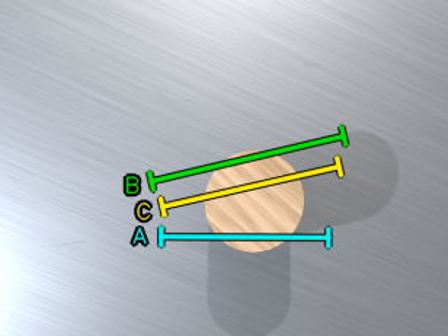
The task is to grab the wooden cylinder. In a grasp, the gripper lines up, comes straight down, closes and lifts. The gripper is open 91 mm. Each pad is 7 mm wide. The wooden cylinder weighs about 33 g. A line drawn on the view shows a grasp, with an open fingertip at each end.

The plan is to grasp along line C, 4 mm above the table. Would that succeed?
Yes
